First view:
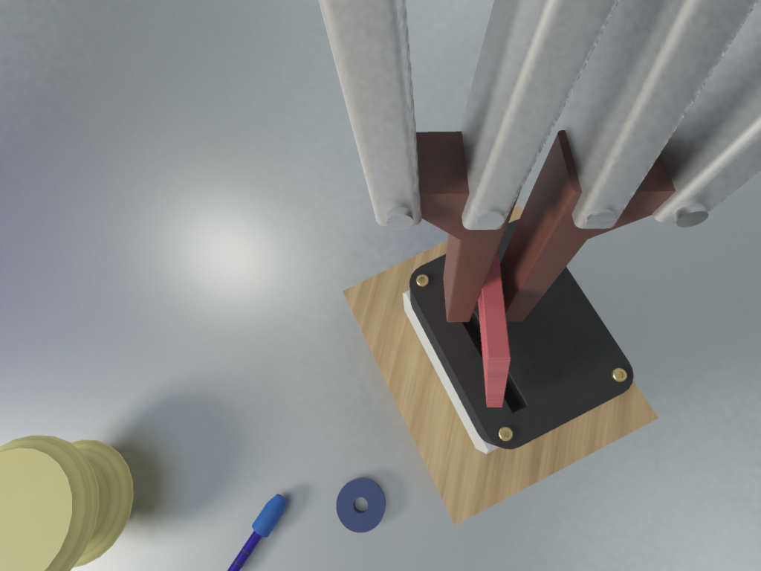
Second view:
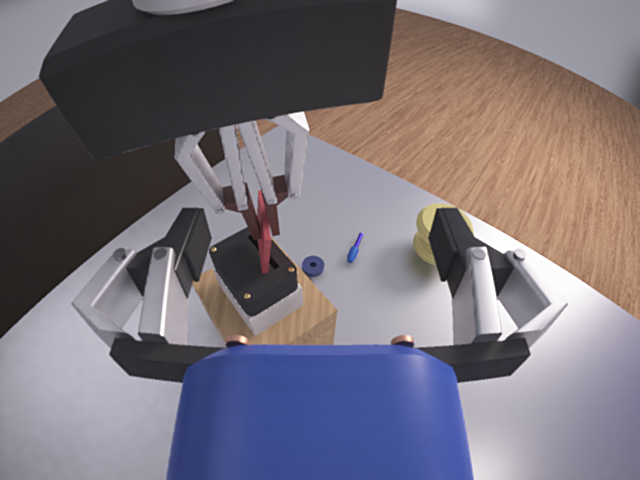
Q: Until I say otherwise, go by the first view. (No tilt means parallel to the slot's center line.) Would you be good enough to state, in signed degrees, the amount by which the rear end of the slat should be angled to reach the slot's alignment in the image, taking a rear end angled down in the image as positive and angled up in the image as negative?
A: +10°
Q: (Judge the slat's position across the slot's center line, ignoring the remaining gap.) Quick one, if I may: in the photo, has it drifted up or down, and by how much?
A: Up, 2 mm
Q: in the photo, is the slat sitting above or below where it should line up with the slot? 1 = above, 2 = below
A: 1
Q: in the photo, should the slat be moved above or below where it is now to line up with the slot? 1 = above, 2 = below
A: 2
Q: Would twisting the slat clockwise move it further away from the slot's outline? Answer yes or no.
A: Yes
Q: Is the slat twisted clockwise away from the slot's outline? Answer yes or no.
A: Yes
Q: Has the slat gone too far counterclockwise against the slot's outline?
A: No
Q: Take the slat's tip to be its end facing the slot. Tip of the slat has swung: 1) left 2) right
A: 2
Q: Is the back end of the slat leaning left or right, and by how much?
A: Left, 7°
